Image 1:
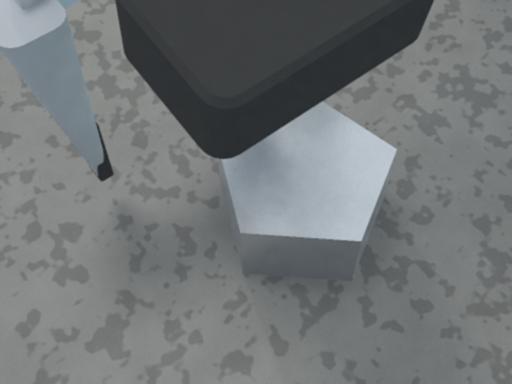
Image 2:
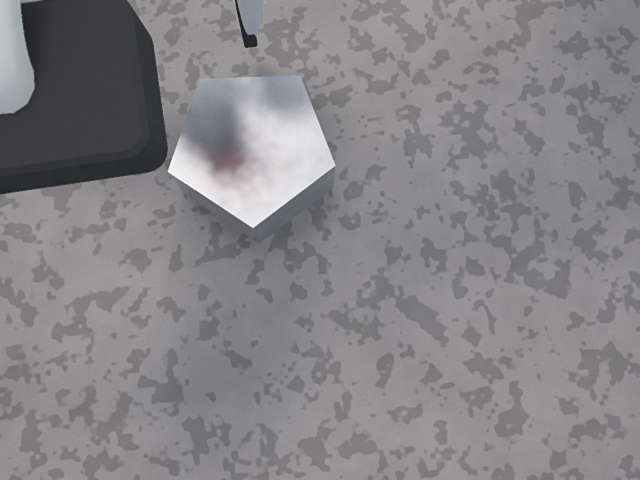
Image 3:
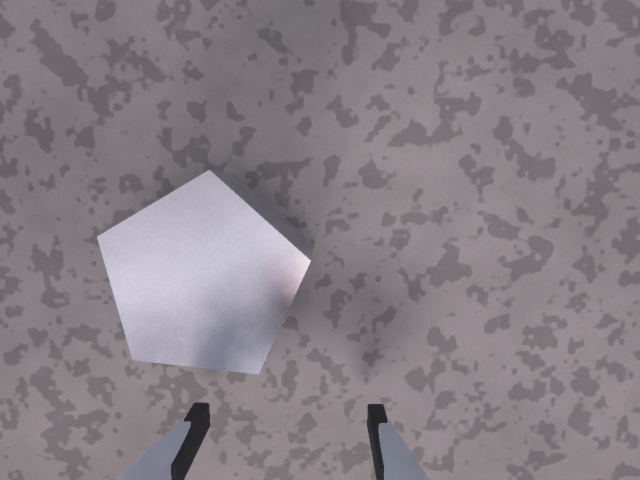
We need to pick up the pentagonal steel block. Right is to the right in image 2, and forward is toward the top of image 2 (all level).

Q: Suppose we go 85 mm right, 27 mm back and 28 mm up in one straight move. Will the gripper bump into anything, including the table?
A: No.
